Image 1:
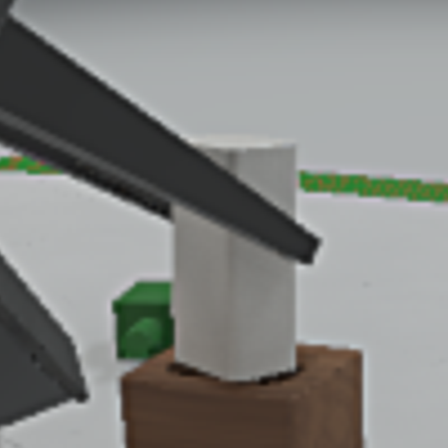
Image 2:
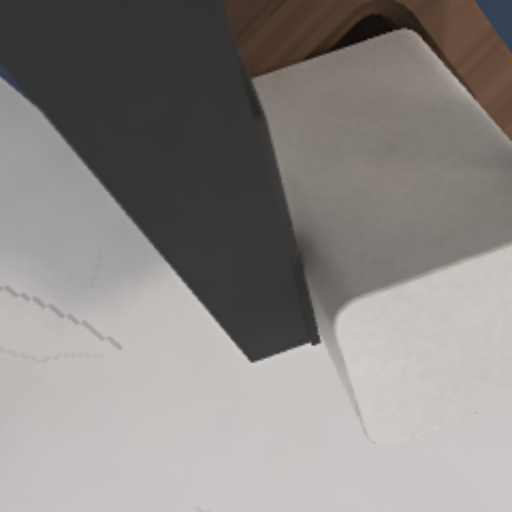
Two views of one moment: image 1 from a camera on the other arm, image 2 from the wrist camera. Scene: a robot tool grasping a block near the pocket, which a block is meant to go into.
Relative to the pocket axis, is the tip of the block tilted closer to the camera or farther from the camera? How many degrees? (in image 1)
closer, 2°

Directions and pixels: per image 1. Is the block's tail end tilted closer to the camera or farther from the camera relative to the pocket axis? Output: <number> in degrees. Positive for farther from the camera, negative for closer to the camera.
2

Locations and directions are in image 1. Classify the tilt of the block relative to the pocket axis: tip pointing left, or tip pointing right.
left

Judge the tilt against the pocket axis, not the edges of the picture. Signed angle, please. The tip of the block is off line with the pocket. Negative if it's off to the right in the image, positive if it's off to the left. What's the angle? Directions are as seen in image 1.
2°

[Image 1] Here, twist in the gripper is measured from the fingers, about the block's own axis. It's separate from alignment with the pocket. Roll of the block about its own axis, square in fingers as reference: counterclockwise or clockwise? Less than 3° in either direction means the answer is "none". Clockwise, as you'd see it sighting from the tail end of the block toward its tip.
none

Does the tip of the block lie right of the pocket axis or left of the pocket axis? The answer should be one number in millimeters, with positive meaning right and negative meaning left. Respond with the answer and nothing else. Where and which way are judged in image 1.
-1

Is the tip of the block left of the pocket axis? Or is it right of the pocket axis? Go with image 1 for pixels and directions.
left

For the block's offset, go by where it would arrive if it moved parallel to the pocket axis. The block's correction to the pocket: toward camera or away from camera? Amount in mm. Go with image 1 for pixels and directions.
Away from camera, 2 mm.

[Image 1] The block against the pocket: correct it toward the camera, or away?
away

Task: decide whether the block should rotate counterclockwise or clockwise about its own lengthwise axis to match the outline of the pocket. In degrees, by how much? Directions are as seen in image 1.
counterclockwise, 26°
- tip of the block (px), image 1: [234, 363]
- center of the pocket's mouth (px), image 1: [241, 363]
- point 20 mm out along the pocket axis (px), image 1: [236, 261]
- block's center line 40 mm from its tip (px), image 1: [233, 154]
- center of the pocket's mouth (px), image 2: [353, 139]
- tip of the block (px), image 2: [339, 124]
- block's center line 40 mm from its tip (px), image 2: [464, 325]
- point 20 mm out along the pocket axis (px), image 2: [405, 218]
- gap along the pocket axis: 1 mm
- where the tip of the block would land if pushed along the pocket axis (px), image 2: [338, 122]
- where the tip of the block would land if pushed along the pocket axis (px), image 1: [234, 367]

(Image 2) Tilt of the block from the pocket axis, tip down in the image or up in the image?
up

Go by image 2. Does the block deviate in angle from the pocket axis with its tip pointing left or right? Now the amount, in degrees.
left, 1°
